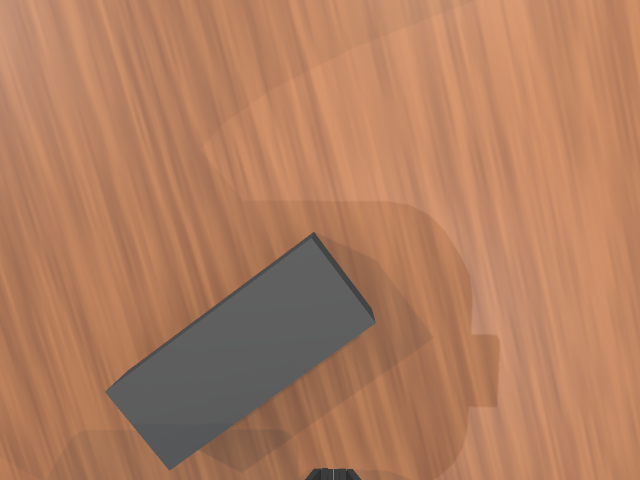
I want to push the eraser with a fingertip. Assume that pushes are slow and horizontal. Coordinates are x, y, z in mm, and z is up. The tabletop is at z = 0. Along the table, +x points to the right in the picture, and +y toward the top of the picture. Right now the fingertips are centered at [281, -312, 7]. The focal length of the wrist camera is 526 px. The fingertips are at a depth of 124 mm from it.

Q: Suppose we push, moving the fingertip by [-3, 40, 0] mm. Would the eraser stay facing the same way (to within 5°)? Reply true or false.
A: false
